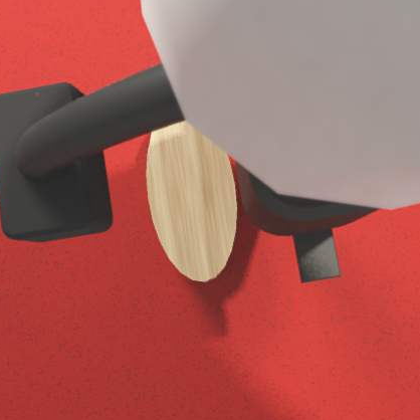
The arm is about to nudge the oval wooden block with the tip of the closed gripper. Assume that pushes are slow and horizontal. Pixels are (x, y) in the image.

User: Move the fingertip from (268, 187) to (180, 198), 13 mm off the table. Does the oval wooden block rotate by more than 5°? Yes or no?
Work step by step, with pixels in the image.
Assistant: In the image, it goes mostly left.
The center of mass is at (192, 195).
The push's line passes through the center of mass.
Pushing left, through the center of mass, slides it with almost no turn.
Answer: No
